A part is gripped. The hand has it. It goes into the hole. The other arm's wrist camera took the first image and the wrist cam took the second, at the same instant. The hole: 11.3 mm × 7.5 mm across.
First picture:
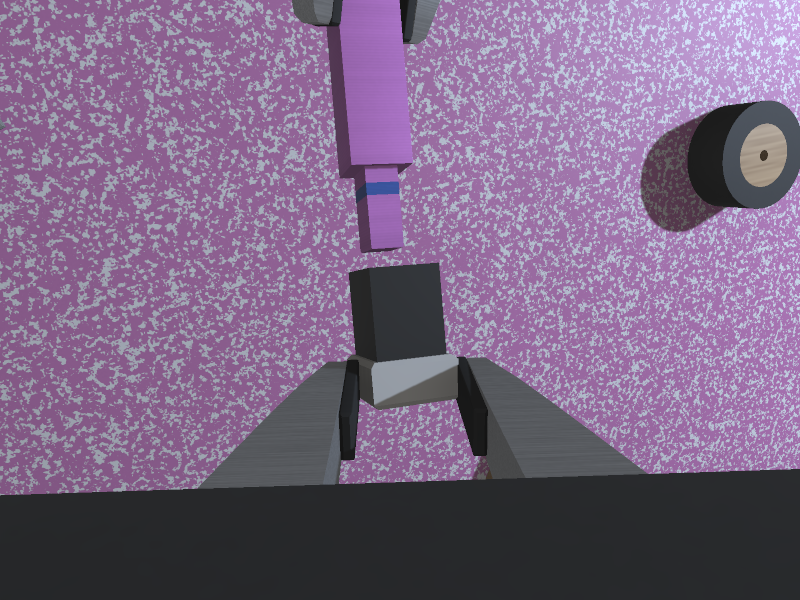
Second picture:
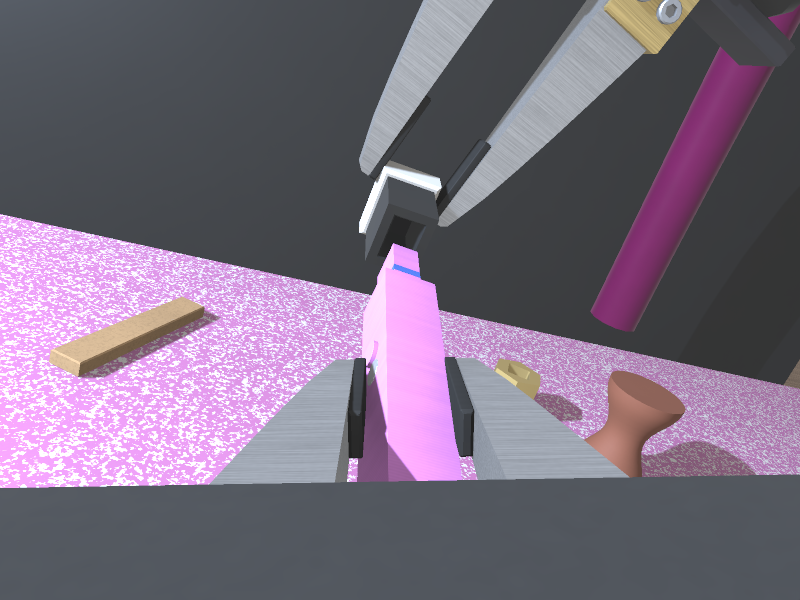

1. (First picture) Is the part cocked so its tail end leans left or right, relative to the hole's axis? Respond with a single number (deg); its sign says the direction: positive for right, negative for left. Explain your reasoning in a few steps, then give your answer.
Tip at (381, 250)
30 mm back along its center line: (368, 92)
If it were straight, that would be at (368, 92)
The difference has a component of 0.0 px left
At about 5.28 px/mm, that's 0.0 / 5.28 = 0.0 mm
Its tail end leans asin(0.0 / 30) = 0° that way
Final answer: 0

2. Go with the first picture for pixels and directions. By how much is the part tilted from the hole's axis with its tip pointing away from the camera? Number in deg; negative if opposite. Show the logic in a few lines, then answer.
Tip at (381, 250)
30 mm back along its center line: (368, 92)
If it were straight, that would be at (368, 92)
The difference has a component of 0.0 px closer to the camera
At about 1.69 px/mm, that's 0.0 / 1.69 = 0.0 mm
Its tail end leans asin(0.0 / 30) = 0° that way
Final answer: 0

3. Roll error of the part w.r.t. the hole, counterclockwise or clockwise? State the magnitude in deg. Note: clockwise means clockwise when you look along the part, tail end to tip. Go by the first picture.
2° clockwise

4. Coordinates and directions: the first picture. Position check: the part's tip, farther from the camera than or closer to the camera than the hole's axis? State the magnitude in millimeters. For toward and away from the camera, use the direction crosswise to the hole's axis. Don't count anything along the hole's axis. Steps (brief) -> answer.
The first picture: tip at (381, 250), hole at (391, 267)
The second picture: tip at (397, 263), hole at (401, 241)
Let g be the gap along the axis, d the offset away from the first picture's camera, and s the offset to the right in the first picture
s ≈ -1.6 mm
In the first picture it looks 3.5 mm out along the axis: 1.0 g - 0.03 d = 3.5
In the second picture it looks 5.2 mm out along the axis: 0.48 g + 0.67 d - 0.57 s = 5.2
Solving: g = 3.6 mm, d = 3.8 mm
Final answer: 3.8 mm farther

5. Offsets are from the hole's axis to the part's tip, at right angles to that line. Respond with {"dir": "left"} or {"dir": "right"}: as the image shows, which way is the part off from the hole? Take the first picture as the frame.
{"dir": "left"}

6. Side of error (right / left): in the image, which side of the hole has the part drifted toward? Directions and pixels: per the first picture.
Left

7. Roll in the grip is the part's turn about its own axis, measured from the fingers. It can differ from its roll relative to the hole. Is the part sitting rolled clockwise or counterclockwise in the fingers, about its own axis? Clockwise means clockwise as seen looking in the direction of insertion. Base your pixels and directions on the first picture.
Clockwise

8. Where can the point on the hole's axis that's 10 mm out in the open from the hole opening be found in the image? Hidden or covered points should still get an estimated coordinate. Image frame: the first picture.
(386, 213)

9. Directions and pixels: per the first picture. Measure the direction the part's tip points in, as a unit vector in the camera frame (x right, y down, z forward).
[0.08, 1.00, 0.02]

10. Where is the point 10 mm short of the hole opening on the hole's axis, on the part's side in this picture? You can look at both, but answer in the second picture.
(402, 262)

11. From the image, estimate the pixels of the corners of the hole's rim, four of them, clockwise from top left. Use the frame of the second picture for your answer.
(395, 216), (425, 226), (407, 265), (378, 256)

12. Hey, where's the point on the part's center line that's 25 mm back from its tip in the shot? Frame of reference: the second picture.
(400, 326)

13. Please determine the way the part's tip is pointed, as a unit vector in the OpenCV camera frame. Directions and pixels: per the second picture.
[-0.03, -0.56, 0.83]

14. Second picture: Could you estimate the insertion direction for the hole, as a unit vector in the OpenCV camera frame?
[-0.03, -0.56, 0.83]

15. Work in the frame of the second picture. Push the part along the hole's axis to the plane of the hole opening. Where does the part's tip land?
(396, 256)

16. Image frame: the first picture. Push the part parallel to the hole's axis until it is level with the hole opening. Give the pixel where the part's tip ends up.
(383, 269)

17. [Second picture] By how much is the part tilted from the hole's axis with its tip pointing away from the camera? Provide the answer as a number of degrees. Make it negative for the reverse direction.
0
